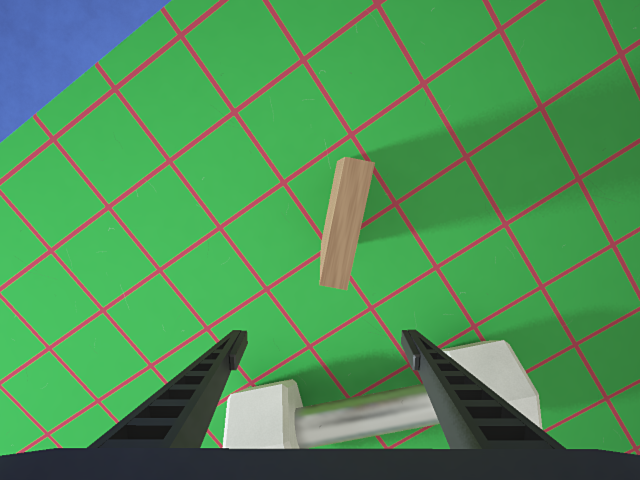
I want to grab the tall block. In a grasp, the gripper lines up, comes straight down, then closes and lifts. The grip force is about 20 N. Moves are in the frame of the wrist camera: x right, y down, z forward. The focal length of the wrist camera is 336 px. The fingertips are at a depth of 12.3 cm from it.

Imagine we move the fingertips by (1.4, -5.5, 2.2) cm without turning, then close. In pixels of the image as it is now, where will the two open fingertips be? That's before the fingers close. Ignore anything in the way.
(290, 194) and (420, 193)

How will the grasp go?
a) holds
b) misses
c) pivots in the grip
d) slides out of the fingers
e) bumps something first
a

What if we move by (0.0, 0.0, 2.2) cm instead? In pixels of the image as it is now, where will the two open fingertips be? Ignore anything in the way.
(258, 322) and (388, 322)

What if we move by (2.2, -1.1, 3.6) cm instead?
(310, 291) and (429, 291)
